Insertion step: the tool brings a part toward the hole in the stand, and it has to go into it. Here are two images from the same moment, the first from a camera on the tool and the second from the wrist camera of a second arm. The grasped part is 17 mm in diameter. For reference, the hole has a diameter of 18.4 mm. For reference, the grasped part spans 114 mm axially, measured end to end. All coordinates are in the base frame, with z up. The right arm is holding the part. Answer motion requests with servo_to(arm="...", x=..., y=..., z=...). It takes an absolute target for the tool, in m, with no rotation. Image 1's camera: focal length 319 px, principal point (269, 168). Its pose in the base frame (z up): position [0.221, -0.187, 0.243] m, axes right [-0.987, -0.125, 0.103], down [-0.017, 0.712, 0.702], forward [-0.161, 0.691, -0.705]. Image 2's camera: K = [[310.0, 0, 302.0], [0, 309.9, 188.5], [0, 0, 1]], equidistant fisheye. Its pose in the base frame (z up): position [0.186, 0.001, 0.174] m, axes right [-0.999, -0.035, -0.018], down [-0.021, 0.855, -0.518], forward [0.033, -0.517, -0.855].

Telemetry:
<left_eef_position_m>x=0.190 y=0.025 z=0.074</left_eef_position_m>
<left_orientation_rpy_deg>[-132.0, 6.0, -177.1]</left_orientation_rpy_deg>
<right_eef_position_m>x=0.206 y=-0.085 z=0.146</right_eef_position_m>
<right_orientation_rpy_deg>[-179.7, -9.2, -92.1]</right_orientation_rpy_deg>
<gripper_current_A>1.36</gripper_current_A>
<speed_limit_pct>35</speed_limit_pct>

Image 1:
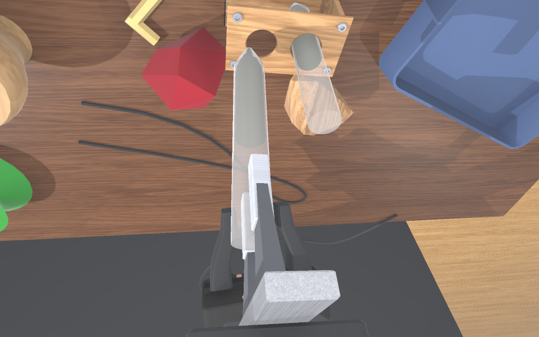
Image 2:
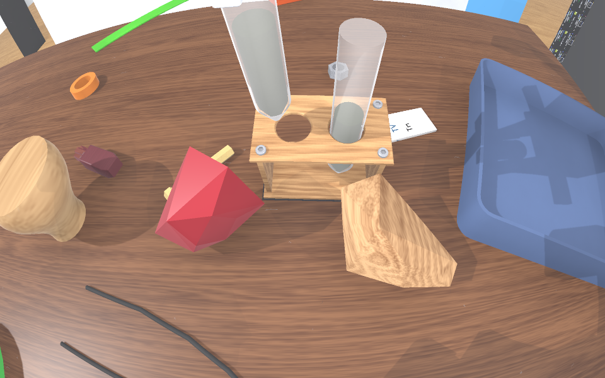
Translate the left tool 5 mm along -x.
servo_to(arm="left", x=0.185, y=0.025, z=0.074)
